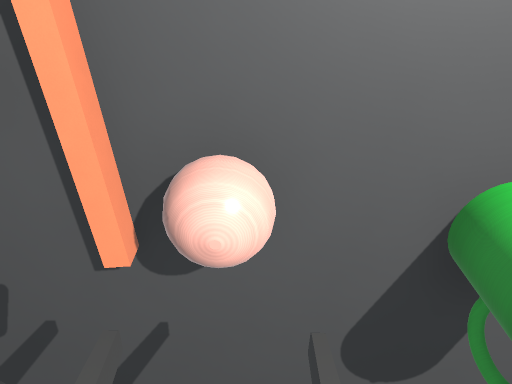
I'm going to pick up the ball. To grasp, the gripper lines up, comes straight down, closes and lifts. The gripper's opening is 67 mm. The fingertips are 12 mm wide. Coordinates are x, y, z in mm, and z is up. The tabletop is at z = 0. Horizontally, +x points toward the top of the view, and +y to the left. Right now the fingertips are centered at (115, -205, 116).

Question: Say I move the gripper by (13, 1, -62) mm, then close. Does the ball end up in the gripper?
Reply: No

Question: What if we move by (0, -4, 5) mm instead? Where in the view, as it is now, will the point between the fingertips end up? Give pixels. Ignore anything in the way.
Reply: (225, 351)

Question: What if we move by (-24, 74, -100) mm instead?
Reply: (109, 234)

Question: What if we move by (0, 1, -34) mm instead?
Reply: (220, 276)

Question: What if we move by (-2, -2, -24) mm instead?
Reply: (226, 295)

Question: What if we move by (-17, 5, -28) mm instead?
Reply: (211, 314)

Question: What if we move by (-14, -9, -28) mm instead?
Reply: (243, 310)
